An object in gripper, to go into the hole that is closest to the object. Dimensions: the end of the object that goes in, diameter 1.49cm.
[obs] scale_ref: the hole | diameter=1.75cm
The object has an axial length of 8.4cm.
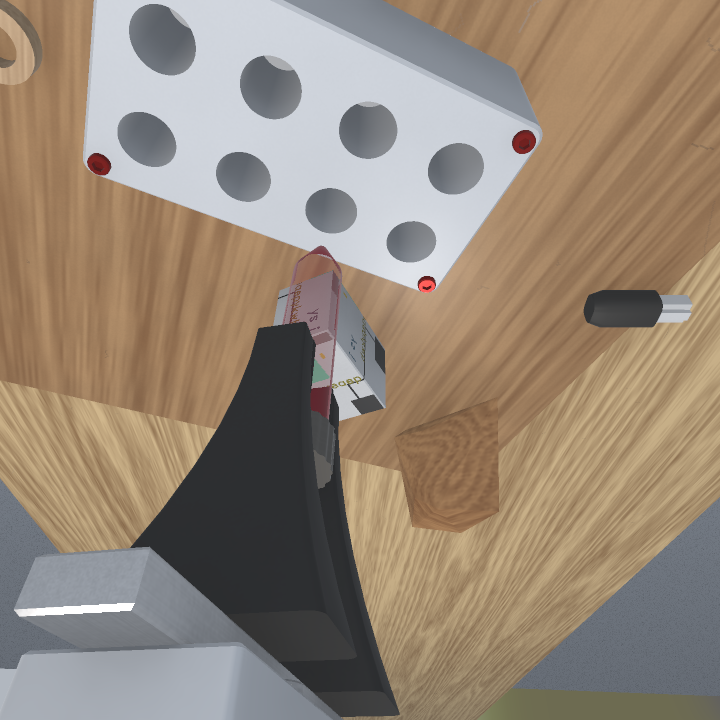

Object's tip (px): (321, 250)
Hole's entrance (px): (331, 211)
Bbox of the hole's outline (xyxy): [305, 188, 357, 233]
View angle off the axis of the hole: 33 degrees
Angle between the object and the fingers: 4 degrees
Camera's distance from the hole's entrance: 19.4 cm
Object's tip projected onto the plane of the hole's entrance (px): (324, 219)
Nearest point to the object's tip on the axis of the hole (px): (328, 242)

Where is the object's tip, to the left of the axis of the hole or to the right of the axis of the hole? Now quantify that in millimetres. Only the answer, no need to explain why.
1.8 mm left

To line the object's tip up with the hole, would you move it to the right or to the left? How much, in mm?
1.8 mm right

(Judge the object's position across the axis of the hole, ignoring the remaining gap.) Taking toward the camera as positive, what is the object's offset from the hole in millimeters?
-3.6 mm

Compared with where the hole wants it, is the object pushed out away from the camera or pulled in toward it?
Pushed out

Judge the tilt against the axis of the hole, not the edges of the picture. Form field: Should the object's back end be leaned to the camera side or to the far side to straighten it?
The back end should be leaned 4° to the far side.

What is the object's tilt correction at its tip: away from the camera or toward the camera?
The tip needs 4° toward the camera.
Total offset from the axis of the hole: 4.0 mm
